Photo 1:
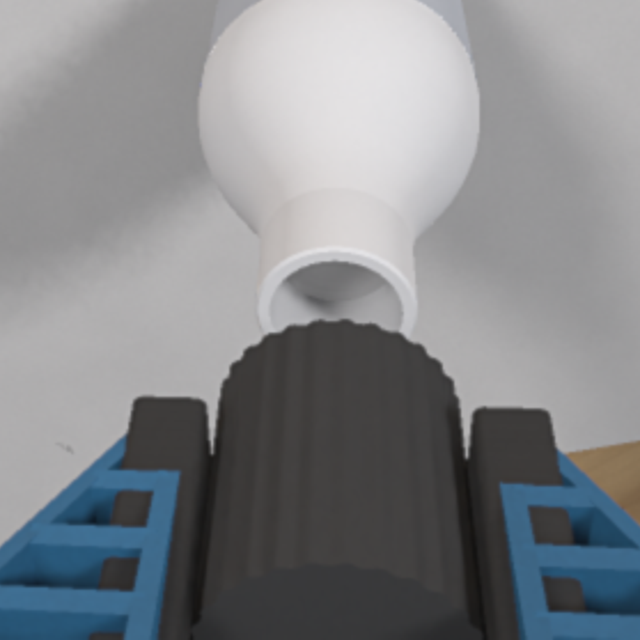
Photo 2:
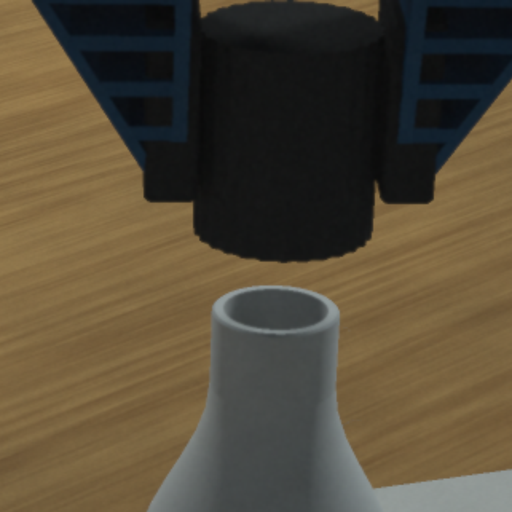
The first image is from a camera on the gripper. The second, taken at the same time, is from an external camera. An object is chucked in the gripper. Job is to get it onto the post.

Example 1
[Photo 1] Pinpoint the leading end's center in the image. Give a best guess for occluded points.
x=338, y=411

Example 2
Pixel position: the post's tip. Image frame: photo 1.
x=335, y=313

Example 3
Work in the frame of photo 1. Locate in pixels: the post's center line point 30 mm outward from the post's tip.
x=334, y=544

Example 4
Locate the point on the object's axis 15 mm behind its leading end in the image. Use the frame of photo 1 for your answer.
x=337, y=534

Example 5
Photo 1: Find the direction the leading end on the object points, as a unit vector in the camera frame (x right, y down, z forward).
[0.09, -0.50, 0.86]

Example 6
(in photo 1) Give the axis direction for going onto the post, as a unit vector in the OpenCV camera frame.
[0.09, -0.50, 0.86]

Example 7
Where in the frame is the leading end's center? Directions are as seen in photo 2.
x=282, y=229

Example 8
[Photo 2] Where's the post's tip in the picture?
x=275, y=309

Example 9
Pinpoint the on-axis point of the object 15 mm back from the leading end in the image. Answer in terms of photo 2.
x=287, y=120

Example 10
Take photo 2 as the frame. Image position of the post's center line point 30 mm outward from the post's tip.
x=284, y=96

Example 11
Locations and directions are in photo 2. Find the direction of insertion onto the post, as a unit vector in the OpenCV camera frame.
[-0.01, 0.87, 0.49]

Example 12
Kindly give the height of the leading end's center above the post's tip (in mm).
12

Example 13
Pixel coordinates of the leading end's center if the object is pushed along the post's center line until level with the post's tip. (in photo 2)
x=278, y=314

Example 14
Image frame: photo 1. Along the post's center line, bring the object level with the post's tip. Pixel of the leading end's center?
x=338, y=327

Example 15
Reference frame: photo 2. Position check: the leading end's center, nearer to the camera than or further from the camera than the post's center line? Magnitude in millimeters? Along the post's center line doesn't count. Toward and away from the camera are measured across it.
2 mm nearer

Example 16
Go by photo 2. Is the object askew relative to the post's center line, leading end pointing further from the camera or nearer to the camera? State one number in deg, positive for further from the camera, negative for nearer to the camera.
0

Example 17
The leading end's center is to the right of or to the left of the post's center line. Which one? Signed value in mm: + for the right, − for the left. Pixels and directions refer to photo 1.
0

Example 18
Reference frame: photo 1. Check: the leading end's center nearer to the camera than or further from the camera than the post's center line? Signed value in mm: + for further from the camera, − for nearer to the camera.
2

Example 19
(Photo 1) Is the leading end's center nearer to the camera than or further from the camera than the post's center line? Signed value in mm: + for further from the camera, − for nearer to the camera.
2
